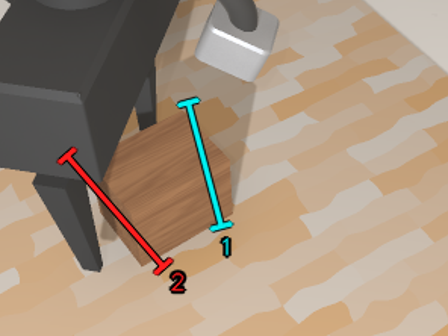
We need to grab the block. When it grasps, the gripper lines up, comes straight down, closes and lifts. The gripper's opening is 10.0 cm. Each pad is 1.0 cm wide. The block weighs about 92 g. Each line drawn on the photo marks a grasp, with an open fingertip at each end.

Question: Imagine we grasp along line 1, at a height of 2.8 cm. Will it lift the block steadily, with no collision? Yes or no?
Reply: No
